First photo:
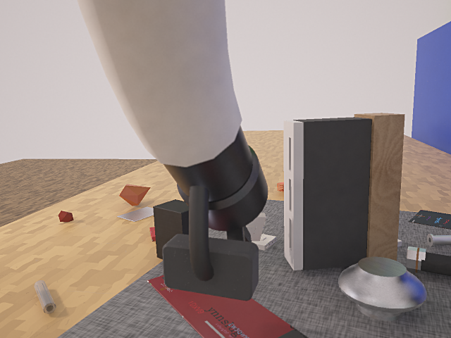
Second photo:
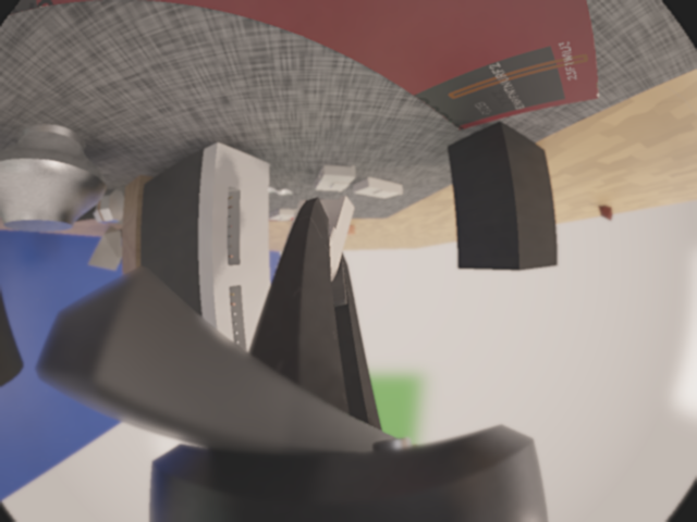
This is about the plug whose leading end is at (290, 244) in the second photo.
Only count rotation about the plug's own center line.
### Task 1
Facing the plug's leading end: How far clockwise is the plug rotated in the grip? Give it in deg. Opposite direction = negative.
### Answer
20
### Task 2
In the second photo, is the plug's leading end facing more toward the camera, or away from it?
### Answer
away
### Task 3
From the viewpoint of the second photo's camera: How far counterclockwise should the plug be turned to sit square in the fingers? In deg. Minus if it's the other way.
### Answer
-20
